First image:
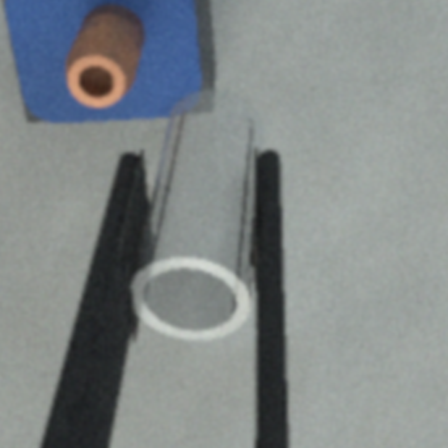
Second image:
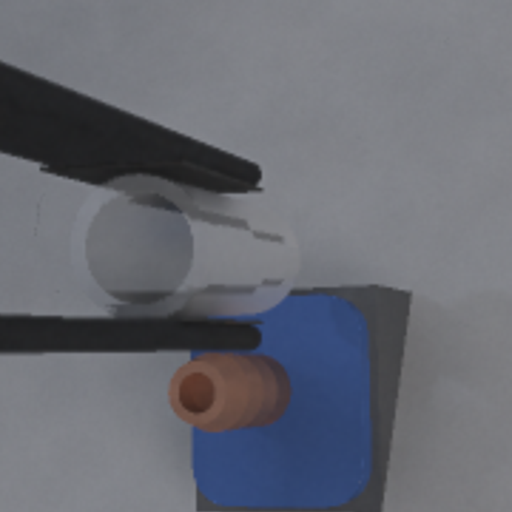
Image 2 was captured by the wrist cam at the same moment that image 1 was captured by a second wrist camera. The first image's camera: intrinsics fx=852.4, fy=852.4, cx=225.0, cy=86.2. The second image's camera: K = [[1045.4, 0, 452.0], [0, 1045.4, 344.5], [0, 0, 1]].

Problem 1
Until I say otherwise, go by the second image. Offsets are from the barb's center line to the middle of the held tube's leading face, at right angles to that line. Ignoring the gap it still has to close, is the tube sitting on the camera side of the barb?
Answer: Yes
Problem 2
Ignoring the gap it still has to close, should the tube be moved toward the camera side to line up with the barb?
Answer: No
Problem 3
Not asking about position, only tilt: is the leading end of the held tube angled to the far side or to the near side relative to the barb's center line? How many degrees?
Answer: Far side, 9 degrees
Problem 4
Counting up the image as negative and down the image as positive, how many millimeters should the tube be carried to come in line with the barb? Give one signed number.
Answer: +25.0 mm
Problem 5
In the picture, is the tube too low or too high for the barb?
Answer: It's too high in the picture.
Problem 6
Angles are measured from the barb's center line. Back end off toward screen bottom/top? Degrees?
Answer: Toward screen bottom, 3°
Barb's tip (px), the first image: (96, 81)
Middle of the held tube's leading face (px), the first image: (216, 127)
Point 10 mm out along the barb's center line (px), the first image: (88, 104)
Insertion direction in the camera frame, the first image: [0.02, -0.45, 0.89]
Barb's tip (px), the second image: (196, 393)
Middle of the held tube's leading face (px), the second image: (246, 258)
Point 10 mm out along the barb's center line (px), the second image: (168, 394)
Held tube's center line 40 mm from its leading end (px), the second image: (157, 249)
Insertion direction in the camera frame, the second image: [0.27, 0.02, 0.96]
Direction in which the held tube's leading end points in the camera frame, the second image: [0.12, -0.05, 0.99]
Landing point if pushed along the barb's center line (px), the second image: (250, 259)
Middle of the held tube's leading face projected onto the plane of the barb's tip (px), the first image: (216, 123)
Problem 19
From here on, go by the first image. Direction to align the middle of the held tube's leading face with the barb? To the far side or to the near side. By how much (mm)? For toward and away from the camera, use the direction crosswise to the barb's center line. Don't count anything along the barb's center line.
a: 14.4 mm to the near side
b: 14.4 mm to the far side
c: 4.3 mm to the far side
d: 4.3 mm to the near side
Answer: d
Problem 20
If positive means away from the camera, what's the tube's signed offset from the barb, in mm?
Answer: +4.3 mm
